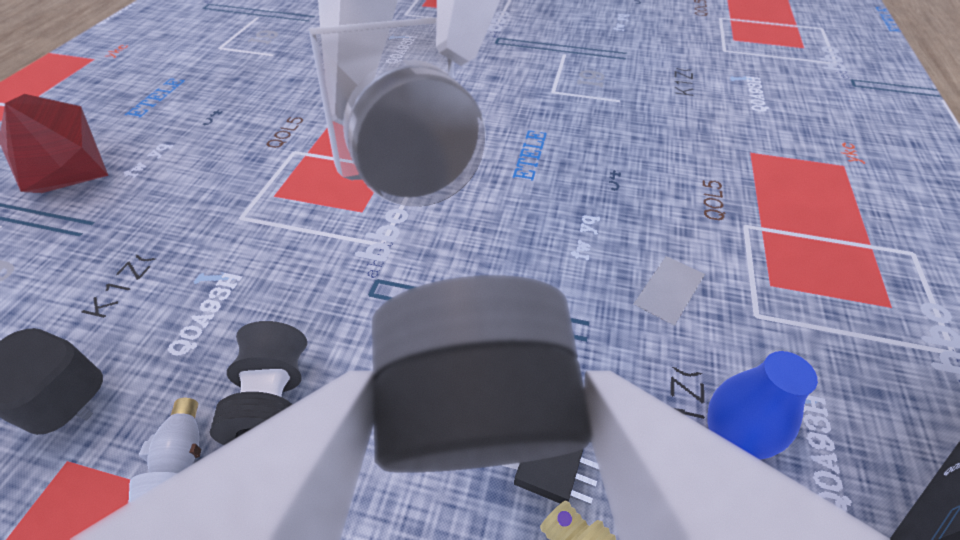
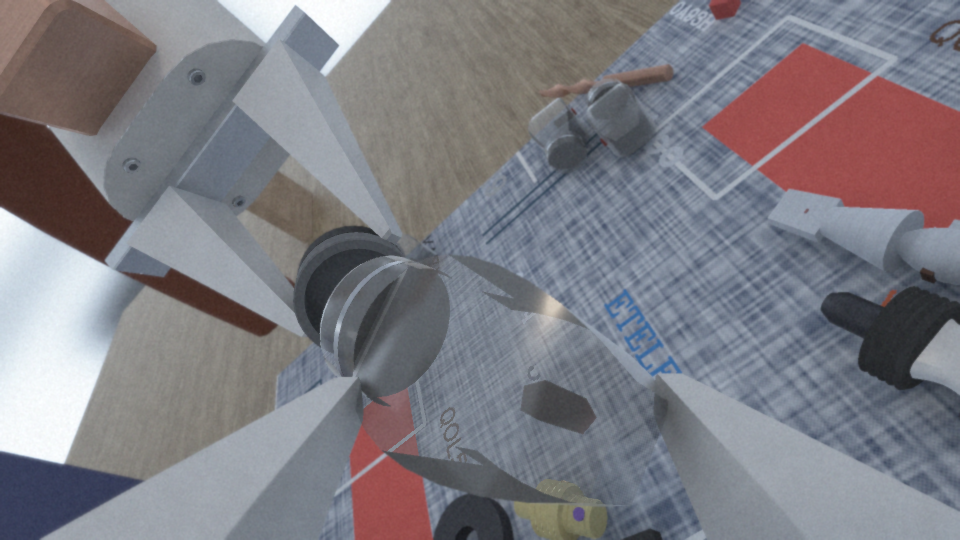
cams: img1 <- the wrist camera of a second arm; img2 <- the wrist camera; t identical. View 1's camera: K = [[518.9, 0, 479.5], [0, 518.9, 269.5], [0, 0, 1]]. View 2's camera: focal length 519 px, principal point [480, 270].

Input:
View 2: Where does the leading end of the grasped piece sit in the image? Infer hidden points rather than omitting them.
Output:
[377, 319]

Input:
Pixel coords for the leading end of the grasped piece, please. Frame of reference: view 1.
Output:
[423, 147]

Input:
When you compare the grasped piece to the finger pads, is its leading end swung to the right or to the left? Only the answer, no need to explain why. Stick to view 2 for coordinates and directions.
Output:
left

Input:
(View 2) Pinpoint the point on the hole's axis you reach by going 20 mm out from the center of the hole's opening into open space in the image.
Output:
[364, 323]

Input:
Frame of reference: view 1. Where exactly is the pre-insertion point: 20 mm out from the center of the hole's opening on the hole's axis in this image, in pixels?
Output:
[460, 218]

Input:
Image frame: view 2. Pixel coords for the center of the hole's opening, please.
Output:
[359, 299]

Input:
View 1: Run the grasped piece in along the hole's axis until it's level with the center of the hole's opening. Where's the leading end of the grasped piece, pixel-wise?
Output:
[436, 313]

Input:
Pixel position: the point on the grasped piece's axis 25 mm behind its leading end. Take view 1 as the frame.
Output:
[394, 107]

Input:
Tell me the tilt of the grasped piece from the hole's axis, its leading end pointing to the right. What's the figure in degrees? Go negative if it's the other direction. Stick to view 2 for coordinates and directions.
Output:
-29

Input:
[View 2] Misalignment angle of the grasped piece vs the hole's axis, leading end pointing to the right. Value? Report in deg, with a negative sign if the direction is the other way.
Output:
-29

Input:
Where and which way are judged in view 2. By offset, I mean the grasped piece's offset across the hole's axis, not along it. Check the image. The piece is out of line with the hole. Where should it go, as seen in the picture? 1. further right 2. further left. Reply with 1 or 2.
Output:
2

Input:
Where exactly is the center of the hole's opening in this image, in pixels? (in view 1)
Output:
[470, 315]

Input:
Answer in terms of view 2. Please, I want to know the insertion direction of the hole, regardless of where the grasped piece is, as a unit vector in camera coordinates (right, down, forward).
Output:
[-0.28, -0.23, 0.93]

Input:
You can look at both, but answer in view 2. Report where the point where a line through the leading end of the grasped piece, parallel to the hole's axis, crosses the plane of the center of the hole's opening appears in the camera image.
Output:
[364, 277]

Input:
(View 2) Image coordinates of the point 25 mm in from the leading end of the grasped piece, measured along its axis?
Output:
[462, 361]

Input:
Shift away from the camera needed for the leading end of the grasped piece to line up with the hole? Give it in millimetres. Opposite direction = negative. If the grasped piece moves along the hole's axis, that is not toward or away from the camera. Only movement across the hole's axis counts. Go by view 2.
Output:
6

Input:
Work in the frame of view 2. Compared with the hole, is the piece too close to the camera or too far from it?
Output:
Too close

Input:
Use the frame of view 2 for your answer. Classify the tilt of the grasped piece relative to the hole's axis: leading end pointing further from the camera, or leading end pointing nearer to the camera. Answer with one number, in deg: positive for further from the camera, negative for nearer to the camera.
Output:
-12

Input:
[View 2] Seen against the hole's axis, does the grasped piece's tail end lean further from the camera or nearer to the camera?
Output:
further

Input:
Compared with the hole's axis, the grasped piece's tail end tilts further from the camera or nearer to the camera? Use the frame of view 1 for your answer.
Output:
further
